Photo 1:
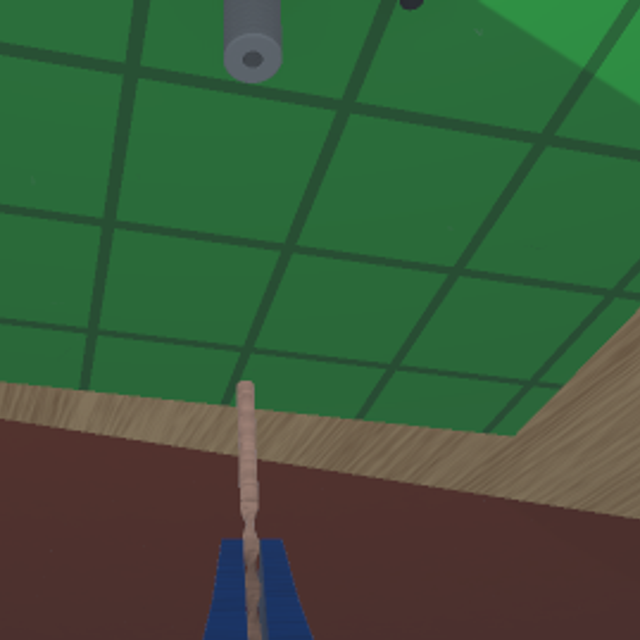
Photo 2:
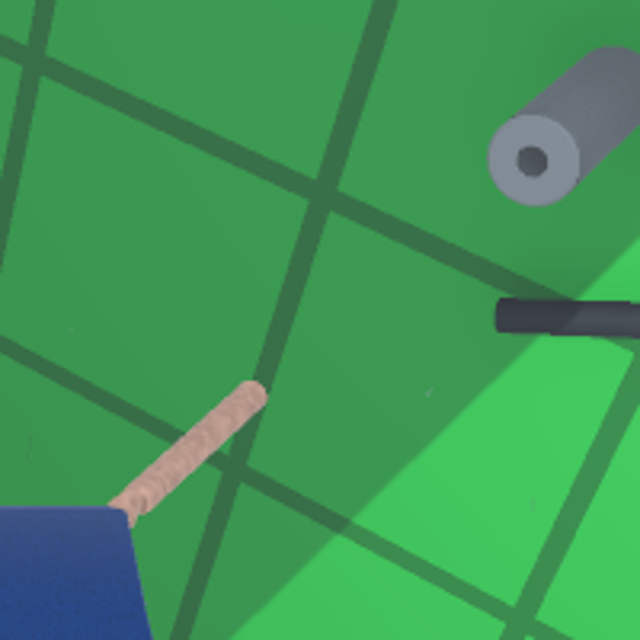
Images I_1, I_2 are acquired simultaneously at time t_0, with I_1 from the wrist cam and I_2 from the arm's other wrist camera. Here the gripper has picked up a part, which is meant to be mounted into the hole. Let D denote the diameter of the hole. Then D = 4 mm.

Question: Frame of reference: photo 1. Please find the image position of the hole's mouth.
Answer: (252, 60)

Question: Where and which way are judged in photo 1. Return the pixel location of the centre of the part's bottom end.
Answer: (245, 383)

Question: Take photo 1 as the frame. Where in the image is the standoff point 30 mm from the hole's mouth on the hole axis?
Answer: (255, 175)

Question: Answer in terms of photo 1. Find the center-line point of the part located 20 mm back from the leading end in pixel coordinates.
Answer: (248, 486)

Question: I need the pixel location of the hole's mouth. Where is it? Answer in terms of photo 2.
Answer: (531, 162)

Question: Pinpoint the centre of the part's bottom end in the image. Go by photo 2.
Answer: (254, 392)

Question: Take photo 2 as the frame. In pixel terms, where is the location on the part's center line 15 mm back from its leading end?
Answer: (179, 461)

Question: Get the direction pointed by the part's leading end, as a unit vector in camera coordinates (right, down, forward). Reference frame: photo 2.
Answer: [0.56, -0.48, 0.67]

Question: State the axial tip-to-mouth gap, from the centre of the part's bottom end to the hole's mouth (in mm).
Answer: 76

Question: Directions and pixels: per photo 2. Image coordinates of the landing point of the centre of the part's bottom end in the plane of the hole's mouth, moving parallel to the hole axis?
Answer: (535, 144)

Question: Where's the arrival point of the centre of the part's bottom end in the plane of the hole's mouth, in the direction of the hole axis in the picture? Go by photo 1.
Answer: (240, 59)

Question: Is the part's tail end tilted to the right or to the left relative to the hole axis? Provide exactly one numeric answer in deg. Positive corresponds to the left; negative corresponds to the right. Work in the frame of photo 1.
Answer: -1

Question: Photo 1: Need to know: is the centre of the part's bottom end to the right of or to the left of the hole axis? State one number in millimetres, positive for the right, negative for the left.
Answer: -2

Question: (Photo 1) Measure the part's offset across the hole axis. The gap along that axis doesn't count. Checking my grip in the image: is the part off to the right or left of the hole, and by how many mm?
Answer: Left, 2 mm

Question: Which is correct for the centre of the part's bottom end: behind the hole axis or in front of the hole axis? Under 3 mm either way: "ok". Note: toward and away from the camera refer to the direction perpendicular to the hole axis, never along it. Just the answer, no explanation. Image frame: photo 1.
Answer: ok

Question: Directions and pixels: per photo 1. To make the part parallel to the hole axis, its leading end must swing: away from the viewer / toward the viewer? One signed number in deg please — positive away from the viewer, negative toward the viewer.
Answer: 0

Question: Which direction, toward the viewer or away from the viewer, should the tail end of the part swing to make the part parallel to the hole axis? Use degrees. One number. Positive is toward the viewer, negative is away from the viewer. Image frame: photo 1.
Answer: 0

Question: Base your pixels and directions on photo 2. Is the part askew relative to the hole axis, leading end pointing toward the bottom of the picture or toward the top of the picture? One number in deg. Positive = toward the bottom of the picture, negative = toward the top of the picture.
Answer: -1
